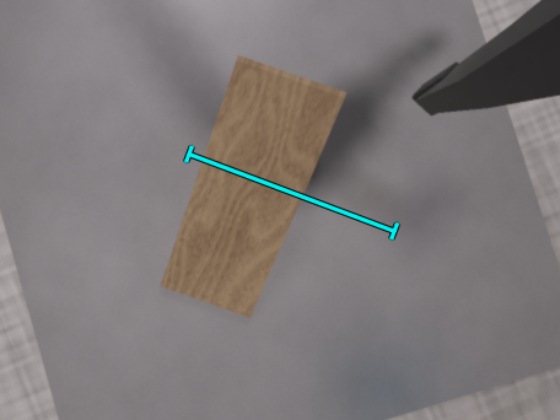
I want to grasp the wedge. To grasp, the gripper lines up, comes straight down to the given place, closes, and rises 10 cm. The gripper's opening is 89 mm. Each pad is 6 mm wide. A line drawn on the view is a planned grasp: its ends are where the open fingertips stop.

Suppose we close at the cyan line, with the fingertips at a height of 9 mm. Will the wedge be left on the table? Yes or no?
No
